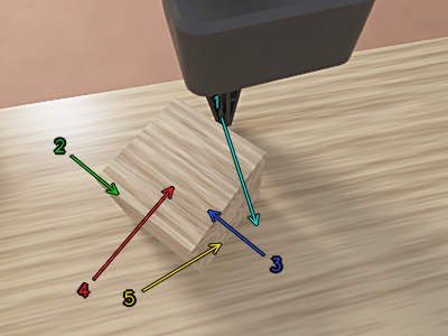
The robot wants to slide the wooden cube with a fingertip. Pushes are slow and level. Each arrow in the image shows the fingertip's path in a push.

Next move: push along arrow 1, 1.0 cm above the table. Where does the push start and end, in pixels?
From (221, 117) to (256, 224)

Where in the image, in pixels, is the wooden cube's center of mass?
(189, 187)

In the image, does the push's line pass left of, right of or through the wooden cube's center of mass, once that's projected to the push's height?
Right of it

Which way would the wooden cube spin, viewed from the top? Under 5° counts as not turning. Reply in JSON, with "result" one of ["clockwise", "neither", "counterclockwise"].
{"result": "clockwise"}
